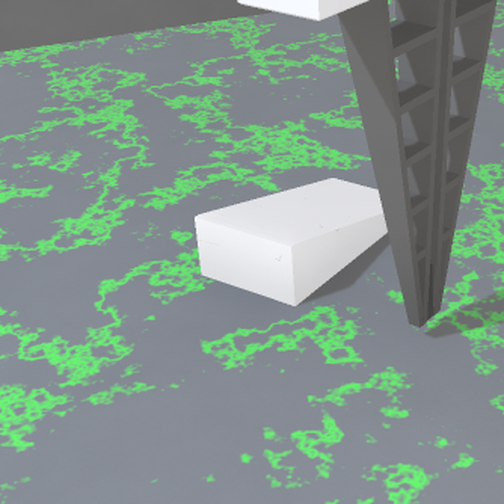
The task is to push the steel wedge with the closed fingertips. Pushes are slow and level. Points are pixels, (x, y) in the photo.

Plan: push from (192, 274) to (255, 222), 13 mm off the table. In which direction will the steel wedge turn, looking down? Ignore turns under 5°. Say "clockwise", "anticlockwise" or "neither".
clockwise

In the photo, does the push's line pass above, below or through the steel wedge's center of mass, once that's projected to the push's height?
Above it

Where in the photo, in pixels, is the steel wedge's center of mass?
(298, 232)

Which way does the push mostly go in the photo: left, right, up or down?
right
